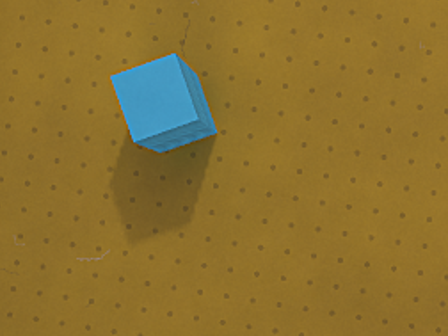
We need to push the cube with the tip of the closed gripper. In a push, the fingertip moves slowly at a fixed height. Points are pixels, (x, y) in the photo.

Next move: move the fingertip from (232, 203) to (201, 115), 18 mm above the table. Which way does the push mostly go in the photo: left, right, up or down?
up

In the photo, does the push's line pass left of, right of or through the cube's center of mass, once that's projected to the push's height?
Right of it

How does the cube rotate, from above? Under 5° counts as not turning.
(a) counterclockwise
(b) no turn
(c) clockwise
a
